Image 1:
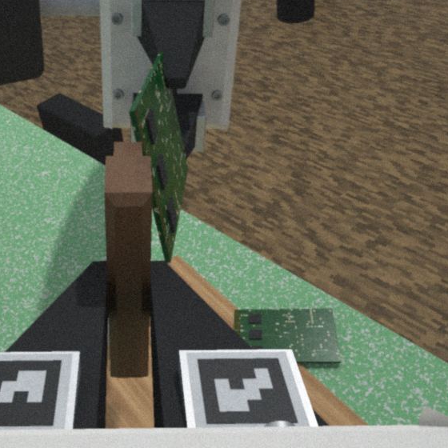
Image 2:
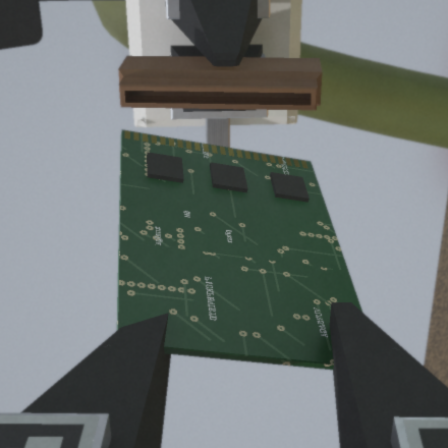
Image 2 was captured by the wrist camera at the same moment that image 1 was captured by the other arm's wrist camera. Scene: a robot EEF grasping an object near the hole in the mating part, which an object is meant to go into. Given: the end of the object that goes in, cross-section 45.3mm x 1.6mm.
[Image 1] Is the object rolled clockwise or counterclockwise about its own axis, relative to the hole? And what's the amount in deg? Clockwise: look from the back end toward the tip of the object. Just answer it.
clockwise, 13.9 deg

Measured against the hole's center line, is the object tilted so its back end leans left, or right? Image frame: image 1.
right

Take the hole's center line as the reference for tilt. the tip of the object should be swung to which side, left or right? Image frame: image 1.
right

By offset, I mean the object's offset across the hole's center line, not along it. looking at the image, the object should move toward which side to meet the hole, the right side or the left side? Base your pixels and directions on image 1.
the left side

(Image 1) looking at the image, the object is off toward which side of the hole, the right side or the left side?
the right side

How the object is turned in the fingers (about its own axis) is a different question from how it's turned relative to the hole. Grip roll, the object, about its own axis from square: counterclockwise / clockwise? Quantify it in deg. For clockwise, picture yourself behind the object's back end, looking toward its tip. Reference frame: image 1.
clockwise, 14.4 deg

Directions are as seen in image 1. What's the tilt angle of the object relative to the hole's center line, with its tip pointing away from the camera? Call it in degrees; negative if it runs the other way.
-8.8

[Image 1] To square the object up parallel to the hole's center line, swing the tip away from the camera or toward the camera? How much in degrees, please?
away, 8.8 deg

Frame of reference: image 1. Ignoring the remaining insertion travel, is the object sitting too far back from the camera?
Yes.

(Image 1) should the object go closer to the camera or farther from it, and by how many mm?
closer to the camera, 1.4 mm

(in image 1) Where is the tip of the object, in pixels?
(150, 191)

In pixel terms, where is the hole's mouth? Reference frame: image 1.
(128, 231)

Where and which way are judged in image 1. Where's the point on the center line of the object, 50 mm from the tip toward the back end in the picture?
(169, 129)

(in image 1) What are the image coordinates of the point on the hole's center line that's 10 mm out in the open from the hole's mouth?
(128, 207)

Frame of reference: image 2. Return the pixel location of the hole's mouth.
(218, 97)

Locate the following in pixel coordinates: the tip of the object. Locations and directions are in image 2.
(218, 148)

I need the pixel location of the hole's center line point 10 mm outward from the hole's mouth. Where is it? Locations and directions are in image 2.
(215, 110)

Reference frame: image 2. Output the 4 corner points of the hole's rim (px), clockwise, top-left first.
(124, 90), (311, 93), (311, 105), (125, 102)

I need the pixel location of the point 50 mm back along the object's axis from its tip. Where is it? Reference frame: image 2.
(242, 288)

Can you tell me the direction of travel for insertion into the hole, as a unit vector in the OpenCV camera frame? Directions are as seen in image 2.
[0.03, -0.49, 0.87]

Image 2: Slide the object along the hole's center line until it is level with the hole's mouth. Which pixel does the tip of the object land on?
(223, 121)

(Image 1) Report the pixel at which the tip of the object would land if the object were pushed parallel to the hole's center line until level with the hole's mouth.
(153, 235)
